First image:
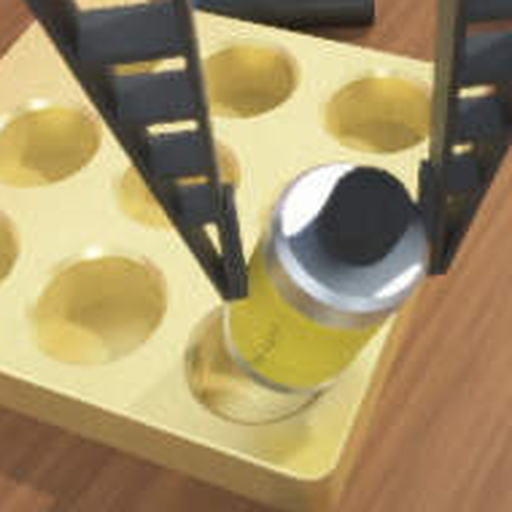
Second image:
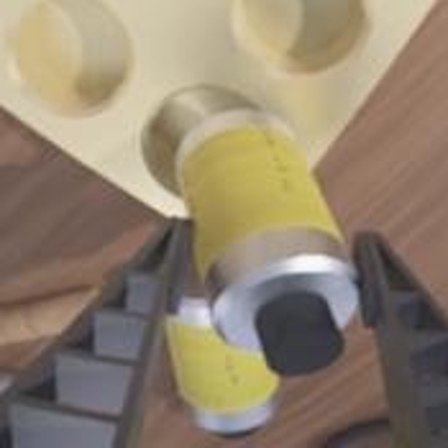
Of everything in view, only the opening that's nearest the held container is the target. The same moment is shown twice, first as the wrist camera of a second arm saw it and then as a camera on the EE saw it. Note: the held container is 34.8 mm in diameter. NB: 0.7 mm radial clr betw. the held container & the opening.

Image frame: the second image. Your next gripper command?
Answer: Swing the held container's tail end 16° left and 13° toward the camera, pivoting on its leading end. Shift the held container 0.0083 m left and 0.0024 m away from the camera. Then slide it straight in.
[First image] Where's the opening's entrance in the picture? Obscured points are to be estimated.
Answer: (258, 356)
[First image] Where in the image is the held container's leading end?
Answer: (287, 332)
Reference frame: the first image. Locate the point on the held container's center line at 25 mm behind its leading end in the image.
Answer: (311, 295)
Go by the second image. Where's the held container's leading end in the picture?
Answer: (235, 154)
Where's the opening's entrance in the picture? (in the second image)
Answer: (207, 147)
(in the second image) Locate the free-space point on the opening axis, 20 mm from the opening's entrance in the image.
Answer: (201, 176)
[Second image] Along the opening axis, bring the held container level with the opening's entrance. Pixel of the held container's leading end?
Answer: (236, 145)
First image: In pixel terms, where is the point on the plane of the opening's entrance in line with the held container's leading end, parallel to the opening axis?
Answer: (289, 346)
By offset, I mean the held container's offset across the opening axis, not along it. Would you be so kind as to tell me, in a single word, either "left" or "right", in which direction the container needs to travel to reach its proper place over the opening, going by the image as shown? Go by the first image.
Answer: left
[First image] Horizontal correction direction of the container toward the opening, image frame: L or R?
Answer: L
